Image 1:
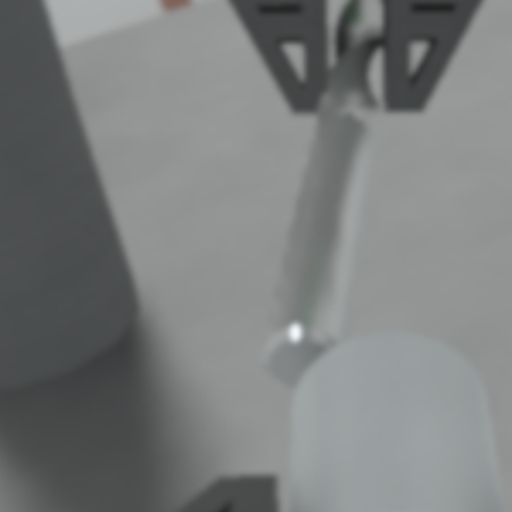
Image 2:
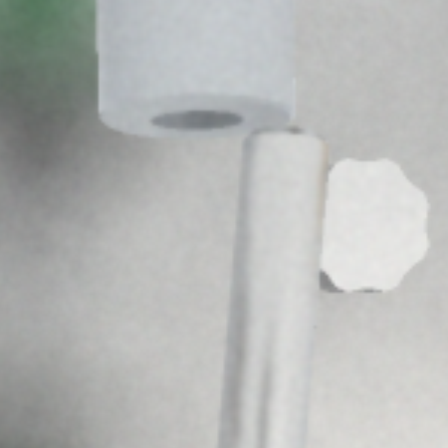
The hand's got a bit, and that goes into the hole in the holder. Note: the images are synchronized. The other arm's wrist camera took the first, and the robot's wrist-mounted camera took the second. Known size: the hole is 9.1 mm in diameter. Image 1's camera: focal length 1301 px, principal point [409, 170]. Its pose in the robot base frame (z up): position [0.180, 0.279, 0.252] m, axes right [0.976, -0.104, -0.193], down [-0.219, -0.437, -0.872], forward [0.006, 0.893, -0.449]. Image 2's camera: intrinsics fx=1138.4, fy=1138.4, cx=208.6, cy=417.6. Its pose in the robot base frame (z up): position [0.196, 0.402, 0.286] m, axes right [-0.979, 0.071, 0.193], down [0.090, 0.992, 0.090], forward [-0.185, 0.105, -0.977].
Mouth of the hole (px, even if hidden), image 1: [389, 408]
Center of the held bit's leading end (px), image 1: [302, 365]
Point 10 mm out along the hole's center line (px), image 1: [385, 347]
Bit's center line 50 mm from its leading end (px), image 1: [347, 116]
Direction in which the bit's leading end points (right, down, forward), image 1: [-0.05, 0.53, -0.85]
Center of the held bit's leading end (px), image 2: [287, 135]
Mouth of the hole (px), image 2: [197, 120]
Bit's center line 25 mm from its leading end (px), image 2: [265, 398]
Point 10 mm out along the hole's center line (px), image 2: [199, 223]
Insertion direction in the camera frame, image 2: [-0.02, -1.00, -0.06]
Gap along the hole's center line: 2.3 mm
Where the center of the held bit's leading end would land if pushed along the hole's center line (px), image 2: [286, 110]
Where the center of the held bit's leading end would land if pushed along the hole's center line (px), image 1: [302, 379]
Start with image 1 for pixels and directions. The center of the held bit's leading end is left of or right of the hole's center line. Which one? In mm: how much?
Left, 8.5 mm
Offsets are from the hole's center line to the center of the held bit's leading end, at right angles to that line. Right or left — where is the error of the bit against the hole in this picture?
Left
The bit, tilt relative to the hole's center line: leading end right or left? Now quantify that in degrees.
Left, 6°
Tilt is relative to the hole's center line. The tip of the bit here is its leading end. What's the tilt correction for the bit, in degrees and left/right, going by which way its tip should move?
6° right
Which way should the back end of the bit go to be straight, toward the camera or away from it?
Away from the camera, by 3°.
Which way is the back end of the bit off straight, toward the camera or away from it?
Toward the camera, by 3°.
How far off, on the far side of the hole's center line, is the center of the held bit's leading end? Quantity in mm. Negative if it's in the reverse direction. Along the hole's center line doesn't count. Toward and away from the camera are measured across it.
-3.8
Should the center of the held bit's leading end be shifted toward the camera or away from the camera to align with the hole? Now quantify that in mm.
Away, 3.8 mm
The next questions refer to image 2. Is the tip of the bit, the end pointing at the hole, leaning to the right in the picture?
Yes
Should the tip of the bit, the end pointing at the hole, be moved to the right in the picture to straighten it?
No
